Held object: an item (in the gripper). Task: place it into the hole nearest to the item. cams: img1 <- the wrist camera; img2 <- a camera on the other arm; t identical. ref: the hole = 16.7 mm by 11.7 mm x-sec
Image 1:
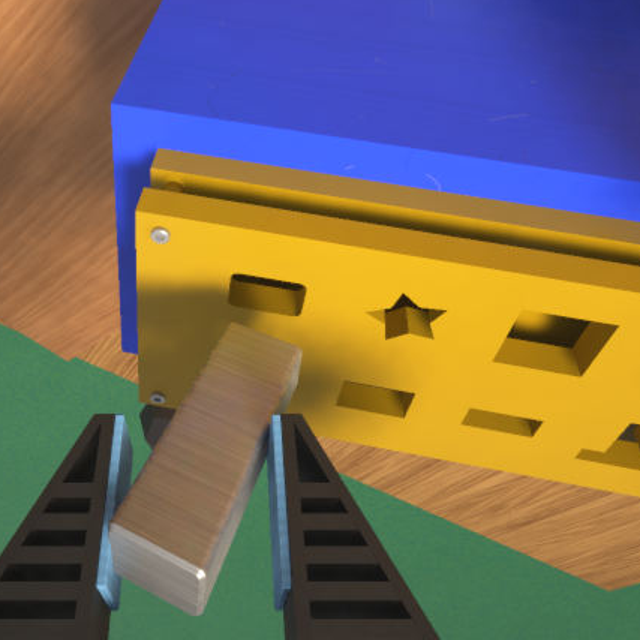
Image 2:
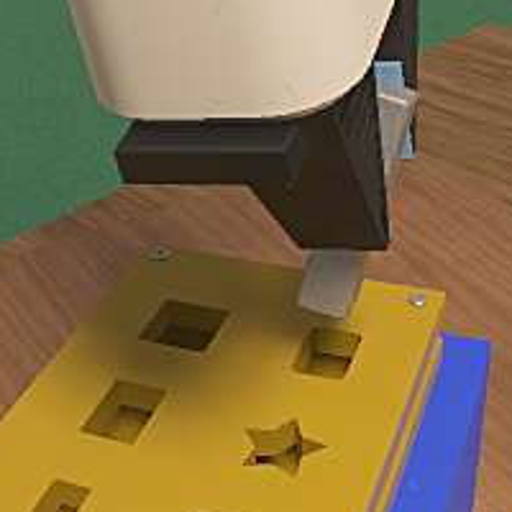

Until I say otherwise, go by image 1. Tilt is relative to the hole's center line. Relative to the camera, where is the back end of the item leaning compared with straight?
Toward the camera
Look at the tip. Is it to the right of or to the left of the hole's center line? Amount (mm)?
Right, 0.8 mm
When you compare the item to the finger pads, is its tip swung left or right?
Right
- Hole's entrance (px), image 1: [266, 295]
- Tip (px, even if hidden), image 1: [263, 351]
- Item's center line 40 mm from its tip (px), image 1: [171, 534]
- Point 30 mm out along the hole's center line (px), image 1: [250, 430]
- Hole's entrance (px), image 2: [327, 352]
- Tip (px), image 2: [327, 301]
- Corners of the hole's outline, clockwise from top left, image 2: [312, 325], [363, 334], [342, 381], [288, 371]
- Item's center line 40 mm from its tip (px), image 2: [381, 117]
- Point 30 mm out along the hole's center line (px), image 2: [326, 233]
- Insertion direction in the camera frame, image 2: [-0.02, 0.89, 0.45]
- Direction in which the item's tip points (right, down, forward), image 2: [-0.27, 0.93, 0.23]
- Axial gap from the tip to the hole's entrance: 14.0 mm
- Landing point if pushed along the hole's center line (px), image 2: [327, 354]
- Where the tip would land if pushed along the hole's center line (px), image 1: [269, 295]
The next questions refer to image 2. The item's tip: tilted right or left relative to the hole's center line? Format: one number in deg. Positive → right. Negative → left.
-15
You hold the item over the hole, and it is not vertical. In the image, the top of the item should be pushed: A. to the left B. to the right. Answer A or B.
A
